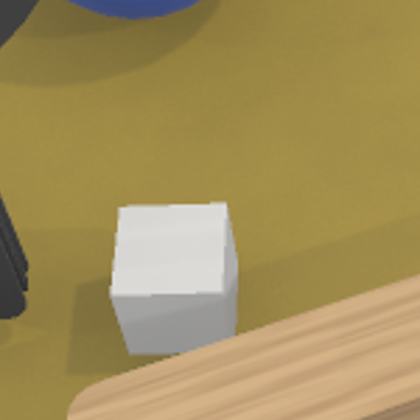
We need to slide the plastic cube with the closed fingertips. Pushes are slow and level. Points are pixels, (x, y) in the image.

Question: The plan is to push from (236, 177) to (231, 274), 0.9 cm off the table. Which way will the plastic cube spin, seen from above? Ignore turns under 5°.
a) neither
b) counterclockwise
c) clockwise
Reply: c

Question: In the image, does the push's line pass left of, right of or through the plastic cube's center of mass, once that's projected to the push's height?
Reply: Right of it

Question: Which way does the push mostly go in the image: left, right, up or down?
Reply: down
